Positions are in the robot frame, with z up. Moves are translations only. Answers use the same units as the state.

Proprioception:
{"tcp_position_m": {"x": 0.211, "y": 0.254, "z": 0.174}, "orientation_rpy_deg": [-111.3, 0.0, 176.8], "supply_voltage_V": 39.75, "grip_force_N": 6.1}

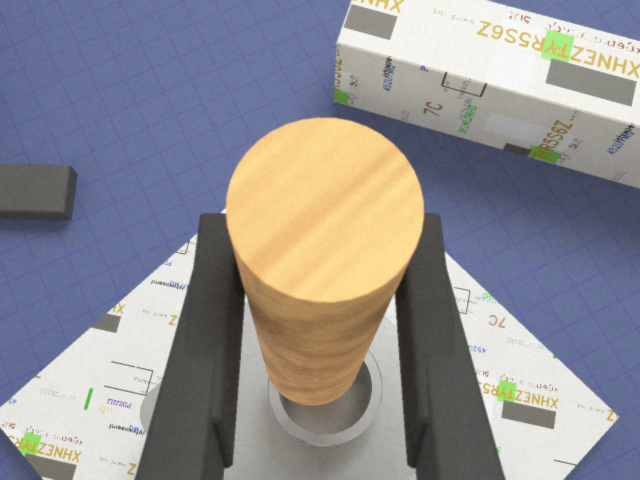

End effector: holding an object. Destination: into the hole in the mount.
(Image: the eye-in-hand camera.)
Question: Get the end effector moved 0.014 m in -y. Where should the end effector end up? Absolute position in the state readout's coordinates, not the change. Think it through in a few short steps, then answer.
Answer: Now at {"x": 0.211, "y": 0.254, "z": 0.174}
Move by {"x": 0.000, "y": -0.014, "z": 0.000}
x: 0.211 + 0.000 = 0.211
y: 0.254 - 0.014 = 0.240
z: 0.174 + 0.000 = 0.174
Answer: {"x": 0.211, "y": 0.240, "z": 0.174}
